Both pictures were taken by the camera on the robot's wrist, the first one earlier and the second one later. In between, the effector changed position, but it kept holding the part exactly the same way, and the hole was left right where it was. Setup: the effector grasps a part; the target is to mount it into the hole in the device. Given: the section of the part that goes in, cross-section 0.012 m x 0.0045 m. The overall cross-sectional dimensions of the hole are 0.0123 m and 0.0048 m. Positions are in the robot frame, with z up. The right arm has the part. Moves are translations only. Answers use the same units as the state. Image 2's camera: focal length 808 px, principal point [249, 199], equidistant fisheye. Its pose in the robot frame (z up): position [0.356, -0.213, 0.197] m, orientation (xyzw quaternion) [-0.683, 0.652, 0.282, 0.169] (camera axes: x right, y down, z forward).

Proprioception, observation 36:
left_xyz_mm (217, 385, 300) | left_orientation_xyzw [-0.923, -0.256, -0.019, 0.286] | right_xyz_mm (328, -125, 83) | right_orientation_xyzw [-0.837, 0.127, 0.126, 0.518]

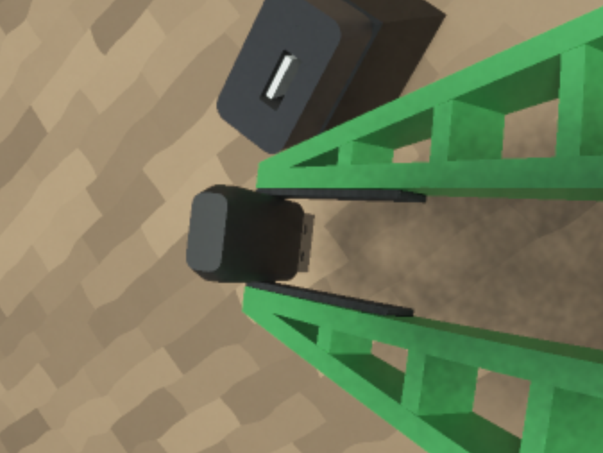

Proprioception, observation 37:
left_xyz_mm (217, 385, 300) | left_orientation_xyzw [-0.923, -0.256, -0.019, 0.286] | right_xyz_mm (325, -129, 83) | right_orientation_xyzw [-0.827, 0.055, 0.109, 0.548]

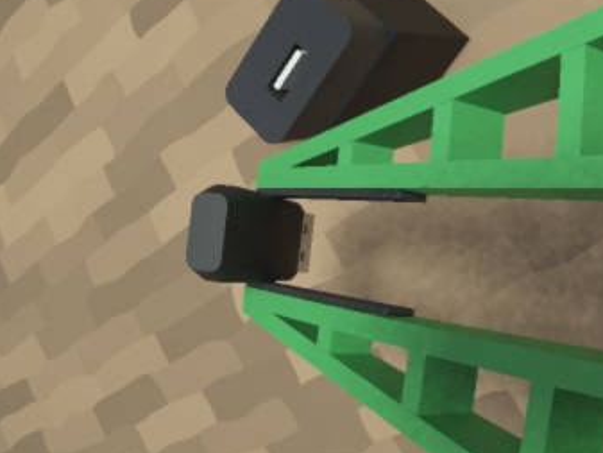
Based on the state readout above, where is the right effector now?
(325, -129, 83)
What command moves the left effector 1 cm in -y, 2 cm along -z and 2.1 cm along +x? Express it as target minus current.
(21, -10, -20)
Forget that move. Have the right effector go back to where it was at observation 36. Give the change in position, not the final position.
(3, 4, 0)
